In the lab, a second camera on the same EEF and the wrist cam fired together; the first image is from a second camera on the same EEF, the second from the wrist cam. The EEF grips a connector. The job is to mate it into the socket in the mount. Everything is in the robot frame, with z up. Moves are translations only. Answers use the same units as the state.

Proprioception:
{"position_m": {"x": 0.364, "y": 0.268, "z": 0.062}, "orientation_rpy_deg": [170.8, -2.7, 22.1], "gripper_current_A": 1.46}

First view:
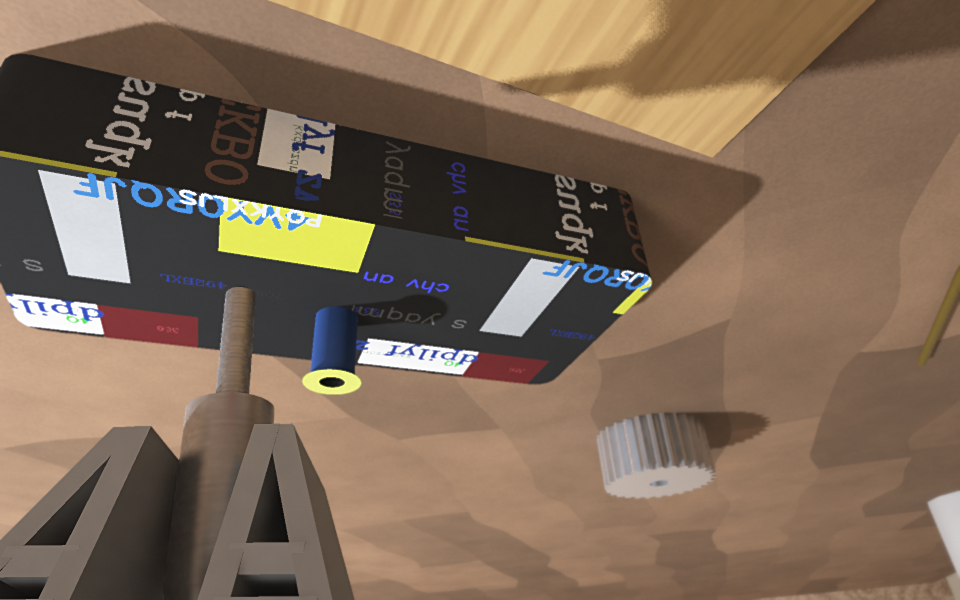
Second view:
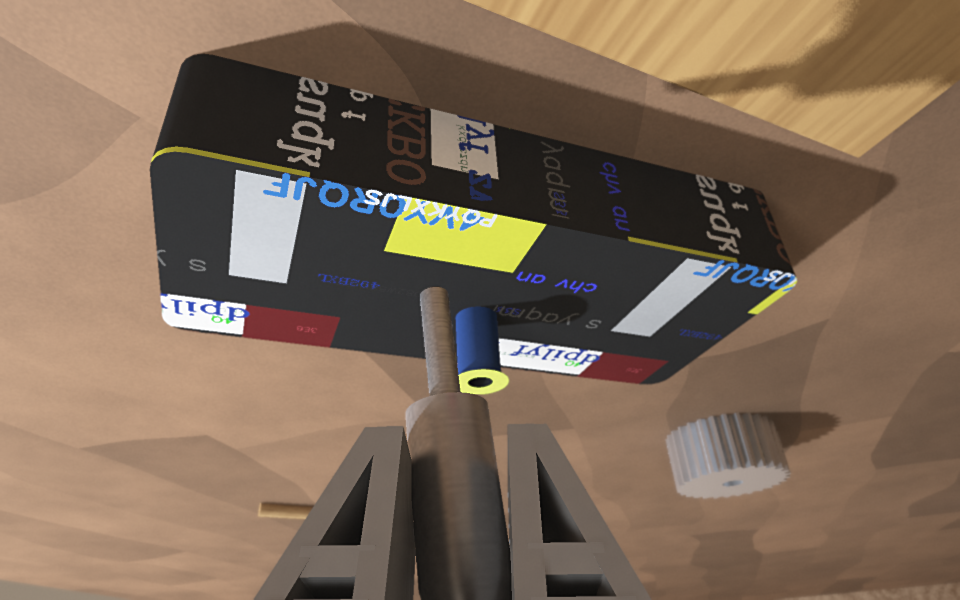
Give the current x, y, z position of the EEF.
{"x": 0.364, "y": 0.268, "z": 0.062}
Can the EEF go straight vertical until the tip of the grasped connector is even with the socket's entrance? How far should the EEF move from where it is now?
{"x": 0.000, "y": 0.000, "z": 0.000}
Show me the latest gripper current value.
1.46 A
